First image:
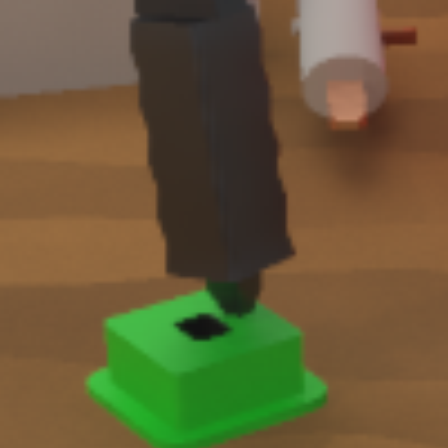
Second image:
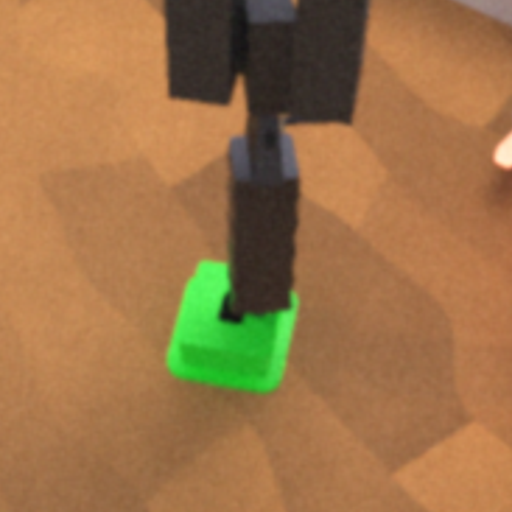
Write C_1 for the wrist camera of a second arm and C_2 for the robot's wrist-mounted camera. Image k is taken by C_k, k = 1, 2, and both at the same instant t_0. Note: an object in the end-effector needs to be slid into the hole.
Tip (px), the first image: (238, 313)
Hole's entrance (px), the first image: (202, 327)
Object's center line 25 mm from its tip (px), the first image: (199, 59)
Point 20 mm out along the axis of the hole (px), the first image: (188, 128)
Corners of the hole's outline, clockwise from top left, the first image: (171, 323), (207, 312), (233, 331), (198, 342)
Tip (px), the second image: (258, 311)
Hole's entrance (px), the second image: (233, 307)
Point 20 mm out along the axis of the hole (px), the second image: (233, 223)
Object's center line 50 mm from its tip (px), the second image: (268, 21)
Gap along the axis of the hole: 0.3 mm
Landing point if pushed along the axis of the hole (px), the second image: (258, 312)
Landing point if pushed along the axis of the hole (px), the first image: (239, 316)
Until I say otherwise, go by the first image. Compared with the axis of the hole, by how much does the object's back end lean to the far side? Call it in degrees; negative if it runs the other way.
6.6
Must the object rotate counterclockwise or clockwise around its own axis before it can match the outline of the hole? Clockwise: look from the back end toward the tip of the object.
Clockwise
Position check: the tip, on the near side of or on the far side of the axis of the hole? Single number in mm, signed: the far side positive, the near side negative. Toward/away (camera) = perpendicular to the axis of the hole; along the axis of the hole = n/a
1.6
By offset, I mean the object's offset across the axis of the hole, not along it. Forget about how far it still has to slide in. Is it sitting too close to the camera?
No
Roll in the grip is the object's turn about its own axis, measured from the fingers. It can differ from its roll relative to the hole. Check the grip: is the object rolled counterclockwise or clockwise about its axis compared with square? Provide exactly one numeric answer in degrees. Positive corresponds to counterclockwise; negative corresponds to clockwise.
16.7
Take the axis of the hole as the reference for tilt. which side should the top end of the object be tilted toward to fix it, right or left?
right
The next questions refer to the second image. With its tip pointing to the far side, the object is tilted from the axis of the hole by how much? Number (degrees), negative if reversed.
-8.0
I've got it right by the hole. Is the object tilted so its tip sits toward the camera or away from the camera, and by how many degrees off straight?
Tip toward the camera, 8.0°
